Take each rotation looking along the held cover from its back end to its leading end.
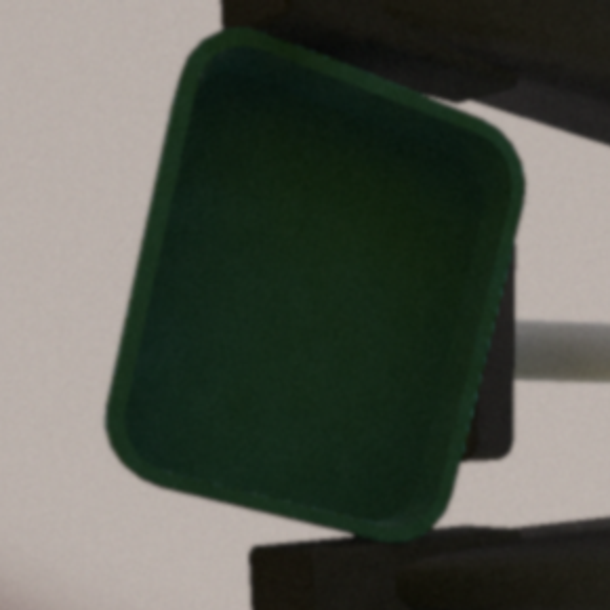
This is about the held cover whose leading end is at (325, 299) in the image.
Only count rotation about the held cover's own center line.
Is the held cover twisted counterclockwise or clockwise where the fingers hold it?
Counterclockwise
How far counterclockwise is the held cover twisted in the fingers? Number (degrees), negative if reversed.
16
